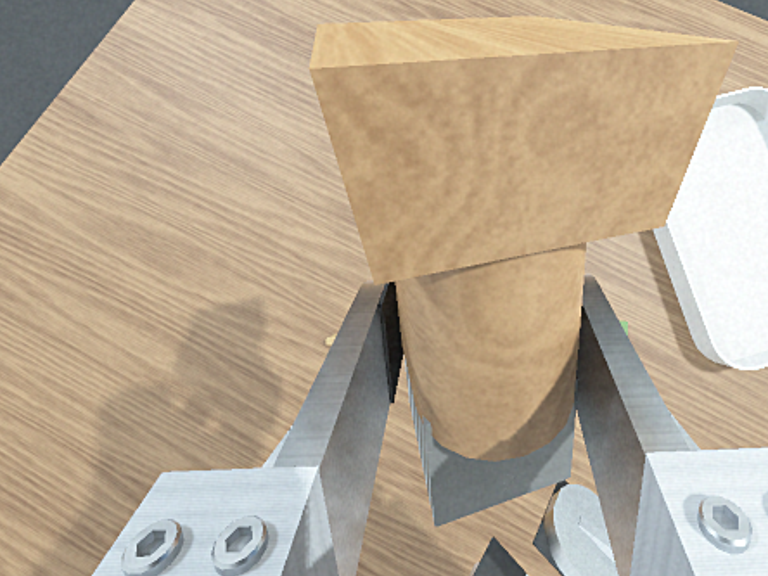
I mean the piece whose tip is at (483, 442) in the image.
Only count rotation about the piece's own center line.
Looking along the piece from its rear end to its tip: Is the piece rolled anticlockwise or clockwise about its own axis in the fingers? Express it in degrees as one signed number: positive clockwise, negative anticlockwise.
-17
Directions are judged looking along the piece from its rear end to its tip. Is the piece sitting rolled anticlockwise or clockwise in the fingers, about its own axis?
Anticlockwise
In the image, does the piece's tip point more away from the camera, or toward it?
Away
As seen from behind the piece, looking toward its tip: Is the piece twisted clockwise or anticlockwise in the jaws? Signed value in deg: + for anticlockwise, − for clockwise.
17
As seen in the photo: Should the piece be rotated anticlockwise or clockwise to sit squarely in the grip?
Clockwise
